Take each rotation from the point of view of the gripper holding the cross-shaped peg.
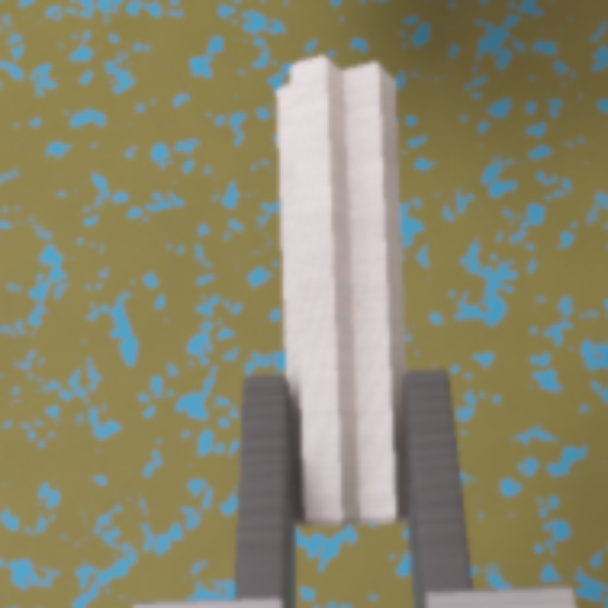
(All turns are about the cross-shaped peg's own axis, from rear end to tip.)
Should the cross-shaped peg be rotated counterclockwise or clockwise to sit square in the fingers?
Clockwise
